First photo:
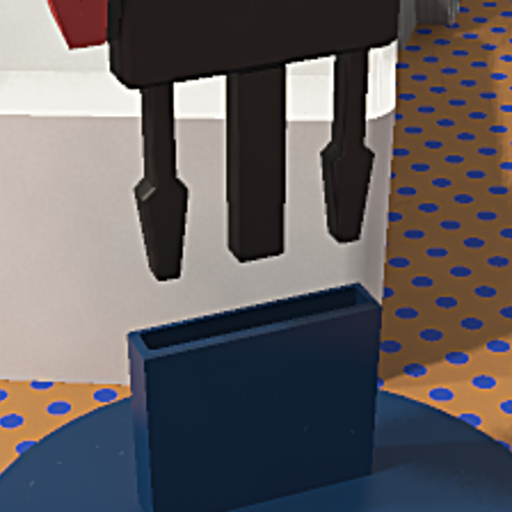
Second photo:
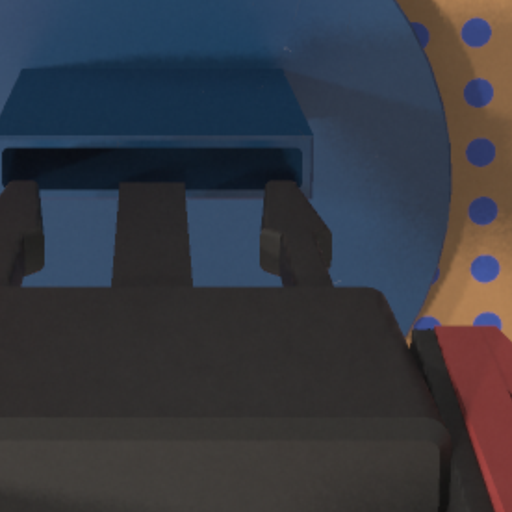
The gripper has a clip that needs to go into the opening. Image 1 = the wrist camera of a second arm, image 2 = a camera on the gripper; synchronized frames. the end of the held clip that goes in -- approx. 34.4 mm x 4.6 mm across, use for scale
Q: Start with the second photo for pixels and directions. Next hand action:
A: It's lined up and straight, so slide it straight in.
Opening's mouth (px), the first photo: (255, 317)
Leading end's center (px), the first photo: (255, 253)
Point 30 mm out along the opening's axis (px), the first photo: (255, 122)
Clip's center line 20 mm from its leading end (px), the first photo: (255, 118)
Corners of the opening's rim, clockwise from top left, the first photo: (138, 333), (356, 286), (370, 302), (149, 351)
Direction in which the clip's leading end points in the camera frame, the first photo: [0.03, 0.76, 0.64]
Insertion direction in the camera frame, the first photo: [0.03, 0.76, 0.64]
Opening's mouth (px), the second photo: (152, 168)
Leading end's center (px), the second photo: (152, 201)
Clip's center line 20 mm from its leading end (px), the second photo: (152, 283)
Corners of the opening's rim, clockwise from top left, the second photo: (1, 147), (302, 147), (302, 190), (2, 190)
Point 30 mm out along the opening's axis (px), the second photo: (152, 280)
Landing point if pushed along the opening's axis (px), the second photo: (152, 168)
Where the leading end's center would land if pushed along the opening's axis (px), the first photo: (255, 317)
